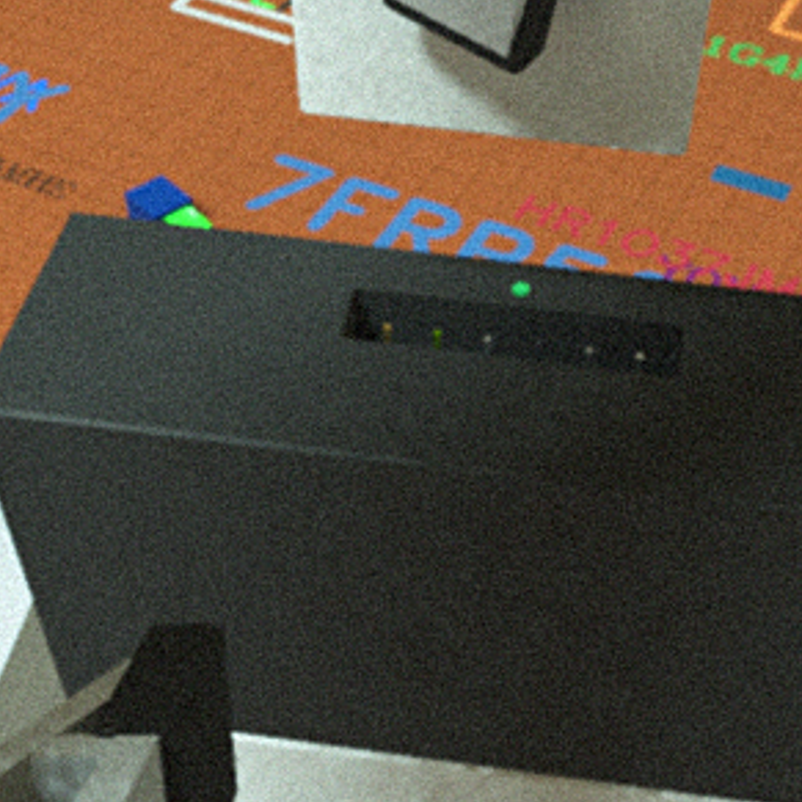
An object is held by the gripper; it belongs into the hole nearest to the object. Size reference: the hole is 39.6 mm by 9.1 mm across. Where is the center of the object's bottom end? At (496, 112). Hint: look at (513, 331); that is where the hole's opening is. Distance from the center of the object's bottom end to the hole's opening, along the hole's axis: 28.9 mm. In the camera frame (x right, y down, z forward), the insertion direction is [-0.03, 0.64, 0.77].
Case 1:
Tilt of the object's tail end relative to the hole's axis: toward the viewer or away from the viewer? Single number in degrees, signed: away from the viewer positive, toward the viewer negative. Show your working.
Lower end at (496, 112)
10 mm back along its center line: (500, 21)
If it were straight, that would be at (500, 21)
The difference has a component of 0.0 px away from the viewer
At about 5.54 px/mm, that's 0.0 / 5.54 = 0.0 mm
Its tail end leans asin(0.0 / 10) = 0° that way
So: 0
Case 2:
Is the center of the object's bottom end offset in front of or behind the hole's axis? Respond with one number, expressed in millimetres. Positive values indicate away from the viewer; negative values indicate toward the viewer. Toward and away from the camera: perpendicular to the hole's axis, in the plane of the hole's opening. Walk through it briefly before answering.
Lower end at (496, 112), hole at (513, 331)
Gap along the axis ≈ 28.9 mm
Pushed straight in, it lands at (488, 327)
Its miss has a component of 2.7 px away from the viewer
Scale that way ≈ 5.74 px/mm
Offset = 2.7 / 5.74 = 0.5 mm
So: 0.5
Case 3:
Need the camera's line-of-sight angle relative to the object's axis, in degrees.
57 degrees
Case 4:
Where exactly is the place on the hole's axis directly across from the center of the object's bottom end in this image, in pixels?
(525, 116)
